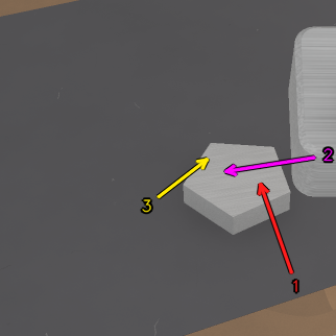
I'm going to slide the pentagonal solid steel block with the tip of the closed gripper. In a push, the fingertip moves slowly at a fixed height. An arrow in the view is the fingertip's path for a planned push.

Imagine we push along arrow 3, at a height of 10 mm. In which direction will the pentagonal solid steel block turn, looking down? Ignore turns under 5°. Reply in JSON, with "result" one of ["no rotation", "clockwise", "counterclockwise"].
{"result": "clockwise"}
